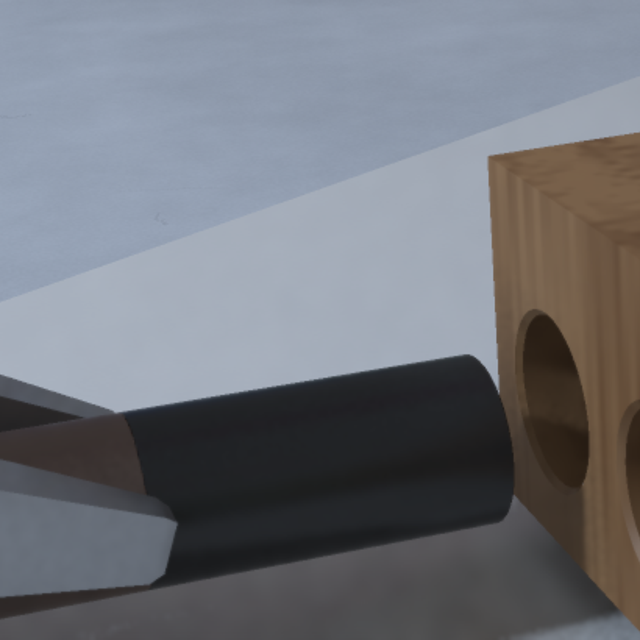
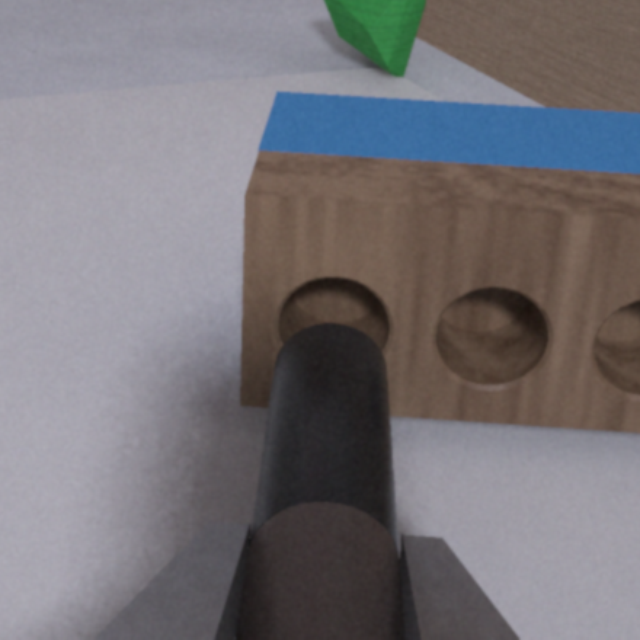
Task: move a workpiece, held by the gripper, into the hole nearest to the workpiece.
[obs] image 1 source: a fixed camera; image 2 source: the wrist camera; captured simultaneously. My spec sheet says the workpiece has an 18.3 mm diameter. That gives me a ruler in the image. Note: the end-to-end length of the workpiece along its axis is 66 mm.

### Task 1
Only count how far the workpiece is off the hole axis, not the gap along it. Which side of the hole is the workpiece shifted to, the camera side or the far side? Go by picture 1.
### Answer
The far side, 1.2 mm.
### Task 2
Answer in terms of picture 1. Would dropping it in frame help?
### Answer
No
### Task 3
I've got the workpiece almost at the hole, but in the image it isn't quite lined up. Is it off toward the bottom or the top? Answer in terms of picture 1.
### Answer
bottom
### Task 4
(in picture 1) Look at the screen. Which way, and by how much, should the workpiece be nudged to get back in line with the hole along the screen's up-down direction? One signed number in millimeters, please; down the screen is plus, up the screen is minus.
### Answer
-2.4 mm
